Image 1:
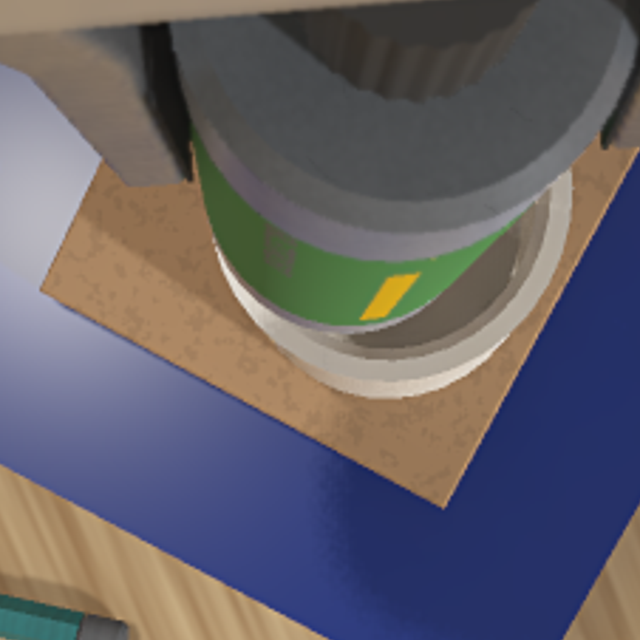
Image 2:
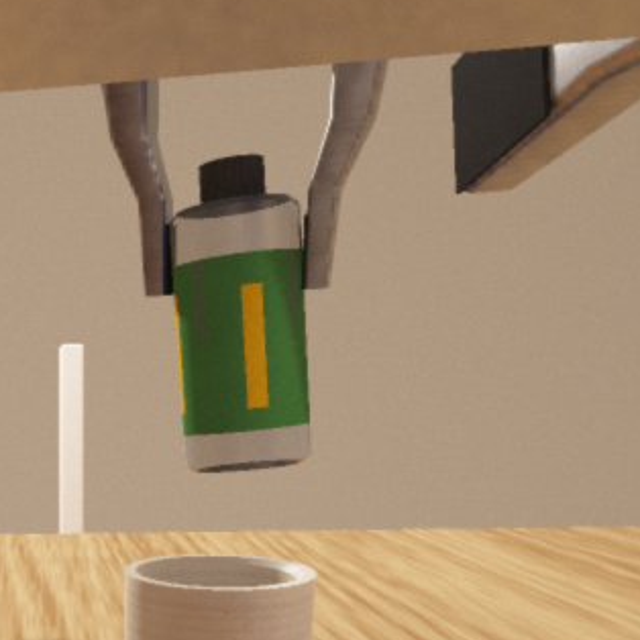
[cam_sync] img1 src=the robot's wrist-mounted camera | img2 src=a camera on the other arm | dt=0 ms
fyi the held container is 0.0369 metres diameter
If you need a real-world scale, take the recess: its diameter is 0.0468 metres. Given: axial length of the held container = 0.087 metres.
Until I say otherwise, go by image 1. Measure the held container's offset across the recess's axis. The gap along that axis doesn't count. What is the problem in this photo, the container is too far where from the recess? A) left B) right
A

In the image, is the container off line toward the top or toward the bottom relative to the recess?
Toward the bottom

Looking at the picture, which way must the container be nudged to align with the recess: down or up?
Up
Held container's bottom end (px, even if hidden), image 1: [343, 194]
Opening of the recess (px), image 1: [389, 196]
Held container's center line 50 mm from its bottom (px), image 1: [379, 77]
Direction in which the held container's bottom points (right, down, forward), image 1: [-0.06, -0.14, 0.99]
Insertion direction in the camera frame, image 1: [0.04, -0.14, 0.99]
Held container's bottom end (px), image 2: [248, 466]
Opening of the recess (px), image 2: [218, 570]
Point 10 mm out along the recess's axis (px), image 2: [220, 538]
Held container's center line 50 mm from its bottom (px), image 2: [238, 295]
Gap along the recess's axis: 32 mm
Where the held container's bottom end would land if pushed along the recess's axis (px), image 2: [243, 568]
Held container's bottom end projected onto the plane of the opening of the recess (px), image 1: [349, 238]
